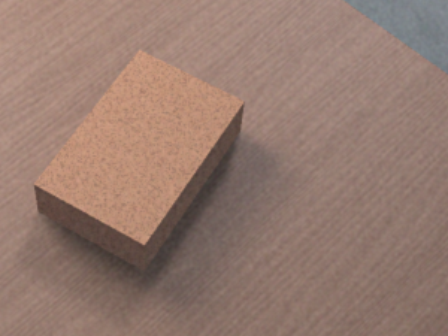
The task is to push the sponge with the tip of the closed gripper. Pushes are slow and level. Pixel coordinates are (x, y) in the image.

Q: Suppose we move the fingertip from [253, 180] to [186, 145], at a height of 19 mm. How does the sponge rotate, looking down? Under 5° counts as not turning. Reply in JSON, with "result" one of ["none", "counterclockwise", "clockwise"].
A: {"result": "counterclockwise"}
